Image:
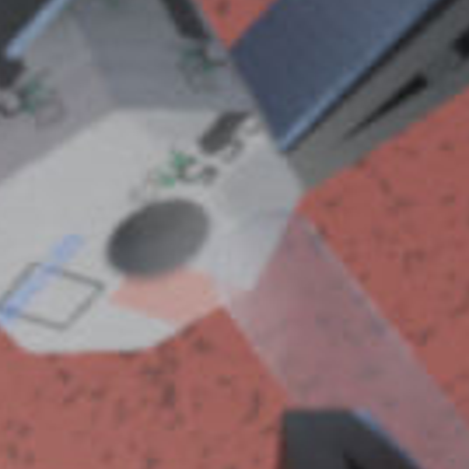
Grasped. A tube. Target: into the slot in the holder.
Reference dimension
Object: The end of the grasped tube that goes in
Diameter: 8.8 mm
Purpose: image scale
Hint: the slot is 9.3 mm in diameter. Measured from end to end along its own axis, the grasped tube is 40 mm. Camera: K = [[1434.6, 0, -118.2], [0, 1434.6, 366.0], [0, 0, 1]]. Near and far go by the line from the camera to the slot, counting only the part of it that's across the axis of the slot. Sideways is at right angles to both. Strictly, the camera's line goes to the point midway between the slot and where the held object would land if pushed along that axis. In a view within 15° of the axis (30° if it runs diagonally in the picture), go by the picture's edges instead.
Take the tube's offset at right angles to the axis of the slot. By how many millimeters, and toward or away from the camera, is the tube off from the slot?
4.5 mm toward the camera.
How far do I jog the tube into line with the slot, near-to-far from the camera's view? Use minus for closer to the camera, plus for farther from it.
+4.5 mm
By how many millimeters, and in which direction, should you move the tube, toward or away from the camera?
4.5 mm away from the camera
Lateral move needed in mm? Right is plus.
-6.6 mm
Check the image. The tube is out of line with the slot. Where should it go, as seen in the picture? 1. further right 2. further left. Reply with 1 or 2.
2
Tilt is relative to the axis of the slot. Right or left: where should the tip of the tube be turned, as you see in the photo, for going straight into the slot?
right
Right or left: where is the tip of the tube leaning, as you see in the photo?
left
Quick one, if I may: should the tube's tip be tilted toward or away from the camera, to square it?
Away
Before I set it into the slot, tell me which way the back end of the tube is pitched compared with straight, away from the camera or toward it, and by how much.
Away from the camera by 5°
